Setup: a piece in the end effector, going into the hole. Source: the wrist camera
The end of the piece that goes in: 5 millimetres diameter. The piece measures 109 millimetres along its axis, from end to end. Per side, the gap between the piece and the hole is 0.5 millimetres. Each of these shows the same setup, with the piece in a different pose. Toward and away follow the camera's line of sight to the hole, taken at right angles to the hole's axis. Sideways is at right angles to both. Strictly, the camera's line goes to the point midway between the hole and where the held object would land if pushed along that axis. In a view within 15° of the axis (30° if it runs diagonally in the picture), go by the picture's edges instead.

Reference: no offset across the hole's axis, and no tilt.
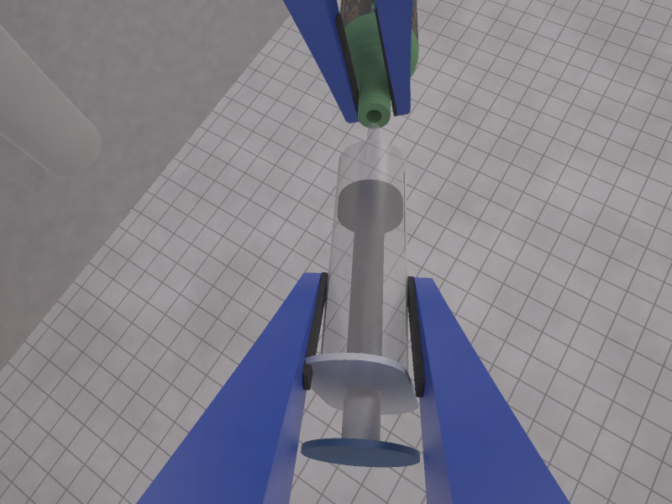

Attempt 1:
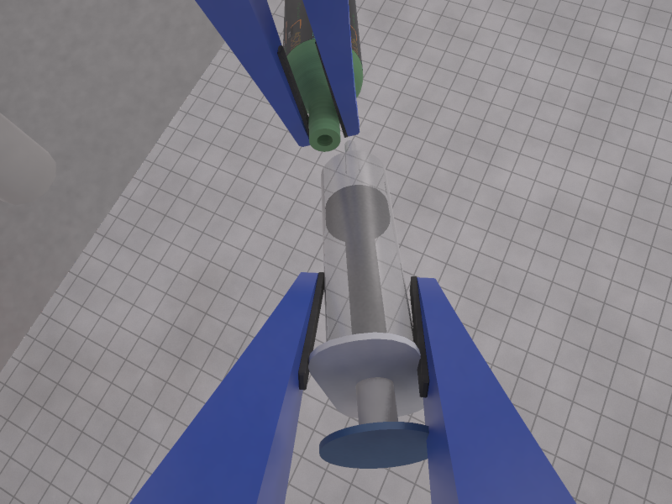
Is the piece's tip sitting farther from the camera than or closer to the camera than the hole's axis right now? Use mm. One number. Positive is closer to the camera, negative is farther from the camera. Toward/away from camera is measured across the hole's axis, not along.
0.1

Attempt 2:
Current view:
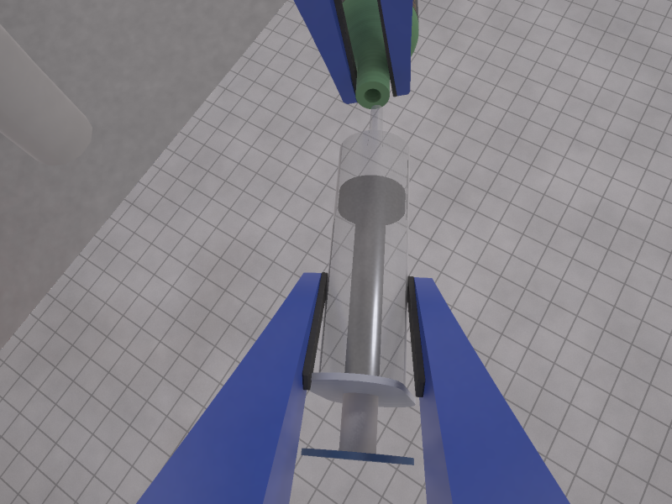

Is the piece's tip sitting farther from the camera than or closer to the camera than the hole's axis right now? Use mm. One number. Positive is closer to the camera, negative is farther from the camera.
0.1

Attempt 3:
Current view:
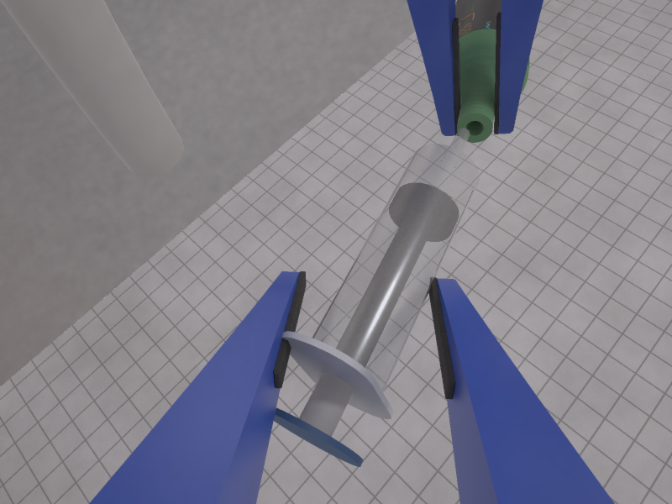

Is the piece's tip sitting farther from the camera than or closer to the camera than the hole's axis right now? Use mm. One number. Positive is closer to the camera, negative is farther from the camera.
0.4

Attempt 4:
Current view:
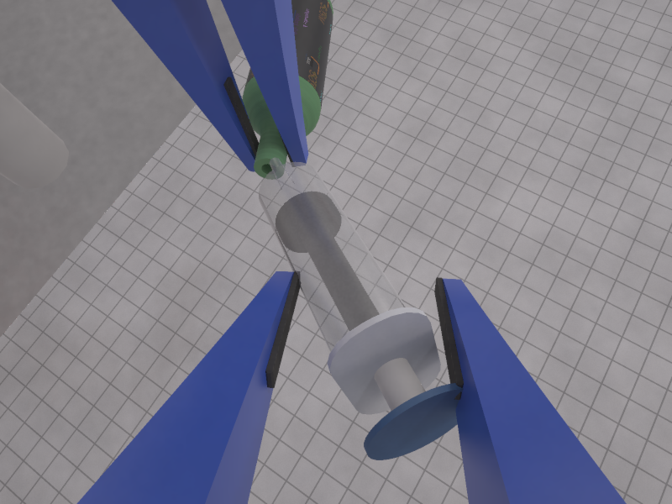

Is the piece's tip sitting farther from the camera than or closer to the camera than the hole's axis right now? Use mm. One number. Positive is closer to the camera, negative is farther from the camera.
7.2

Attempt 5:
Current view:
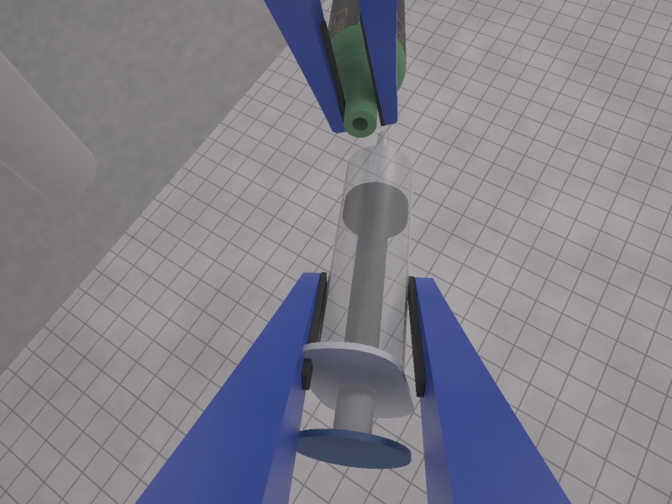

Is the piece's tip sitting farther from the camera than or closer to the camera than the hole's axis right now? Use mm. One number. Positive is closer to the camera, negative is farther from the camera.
-4.4

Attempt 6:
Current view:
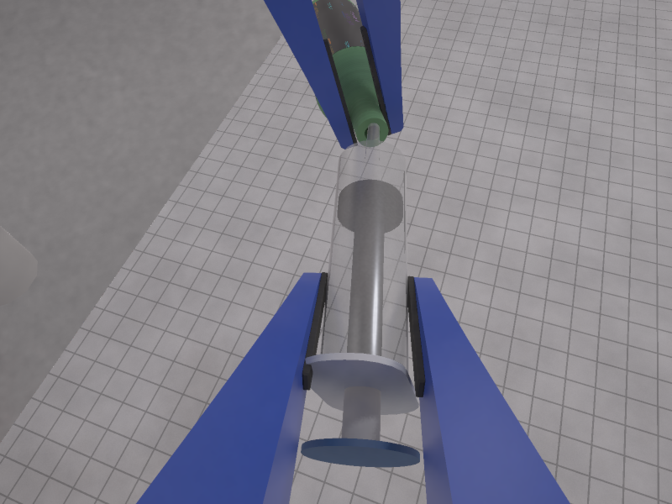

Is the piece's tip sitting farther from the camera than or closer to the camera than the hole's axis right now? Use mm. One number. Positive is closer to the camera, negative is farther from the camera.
2.9

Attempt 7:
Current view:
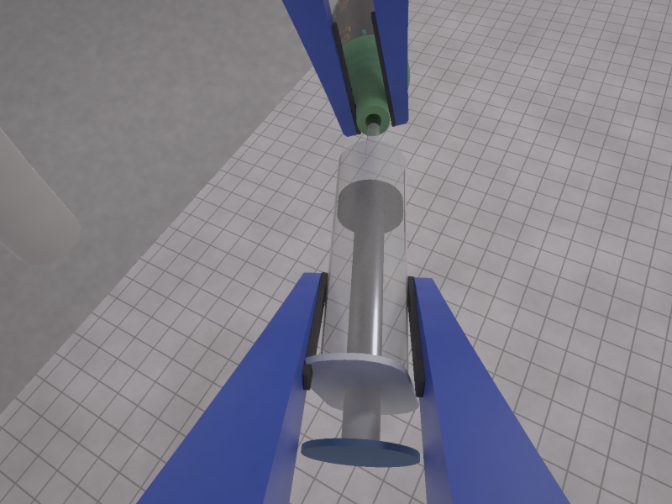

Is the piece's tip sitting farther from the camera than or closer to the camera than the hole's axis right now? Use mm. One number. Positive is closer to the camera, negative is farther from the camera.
-1.4
